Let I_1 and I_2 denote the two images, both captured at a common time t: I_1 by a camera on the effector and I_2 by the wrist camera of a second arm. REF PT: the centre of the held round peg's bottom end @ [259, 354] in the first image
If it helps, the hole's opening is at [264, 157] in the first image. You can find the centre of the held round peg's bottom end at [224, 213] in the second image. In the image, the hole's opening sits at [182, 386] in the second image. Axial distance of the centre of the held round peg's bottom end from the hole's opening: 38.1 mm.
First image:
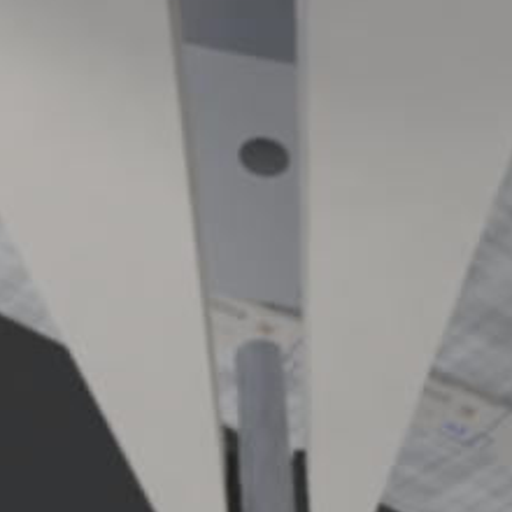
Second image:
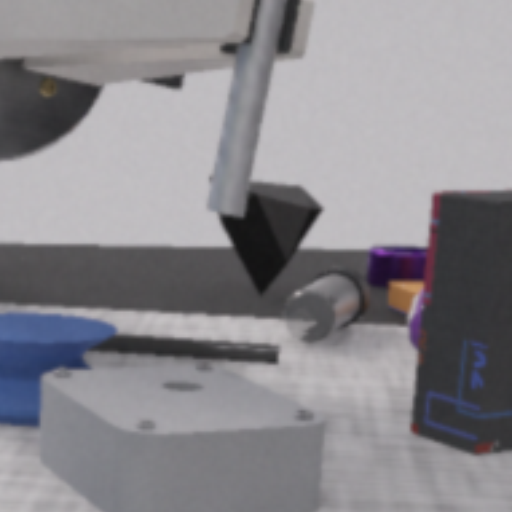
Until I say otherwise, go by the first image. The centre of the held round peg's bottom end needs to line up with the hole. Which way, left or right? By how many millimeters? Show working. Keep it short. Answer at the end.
Leading end at [259, 354], hole at [264, 157]
Gap along the axis ≈ 38.1 mm
Pushed straight in, it lands at [286, 187]
Its miss has a component of 27.4 px right
Scale that way ≈ 5.65 px/mm
Offset = 27.4 / 5.65 = 4.8 mm
Answer: Left, 4.8 mm

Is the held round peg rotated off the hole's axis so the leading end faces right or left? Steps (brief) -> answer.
Leading end at [259, 354]
30 mm back along its center line: [268, 505]
If it were straight, that would be at [233, 506]
The difference has a component of 33.6 px right
At about 6.45 px/mm, that's 33.6 / 6.45 = 5.2 mm
Its back end leans asin(5.2 / 30) = 10° that way, so its leading end points left
Answer: Left

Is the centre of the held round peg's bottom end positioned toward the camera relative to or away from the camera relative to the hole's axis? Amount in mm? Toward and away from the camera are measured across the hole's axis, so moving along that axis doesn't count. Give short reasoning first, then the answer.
The first image: leading end at [259, 354], hole at [264, 157]
The second image: leading end at [224, 213], hole at [182, 386]
Let g be the gap along the axis, d the offset away from the first image's camera, and s the offset to the right in the first image
s ≈ 4.8 mm
In the first image it looks 30.9 mm out along the axis: 0.7 g + 0.72 d - 0.01 s = 30.9
In the second image it looks 36.5 mm out along the axis: 0.98 g - 0.2 d + 0.08 s = 36.5
Solving: g = 38.1 mm, d = 6.0 mm
Answer: Away, 6.0 mm

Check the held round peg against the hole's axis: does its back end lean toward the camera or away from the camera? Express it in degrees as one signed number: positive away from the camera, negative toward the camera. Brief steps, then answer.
If it were straight, the held round peg would be seen about 52° from end-on
It's seen about 50° from end-on
Its back end leans 52 - 50 = 2° toward the camera, so its leading end points away from the camera
Answer: -2
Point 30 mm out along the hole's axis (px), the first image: [240, 287]
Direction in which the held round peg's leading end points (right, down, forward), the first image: [-0.07, -0.86, 0.50]
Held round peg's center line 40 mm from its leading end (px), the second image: [263, 18]
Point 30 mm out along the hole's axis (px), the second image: [189, 248]
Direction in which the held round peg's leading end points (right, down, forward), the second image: [-0.18, 0.97, 0.17]
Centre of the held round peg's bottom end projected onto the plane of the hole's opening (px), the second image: [214, 391]
